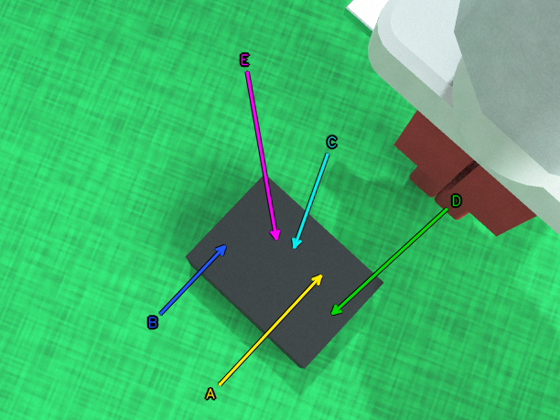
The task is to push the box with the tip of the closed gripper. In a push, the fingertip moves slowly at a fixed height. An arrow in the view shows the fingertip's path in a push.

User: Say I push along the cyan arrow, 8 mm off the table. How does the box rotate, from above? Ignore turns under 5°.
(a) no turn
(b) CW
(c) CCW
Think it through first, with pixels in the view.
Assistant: The push goes from (327, 154) to (294, 246).
In the view, it goes mostly down.
The center of mass is at (282, 273).
The push's line passes through the center of mass.
Pushing down, through the center of mass, slides it with almost no turn.
Answer: a
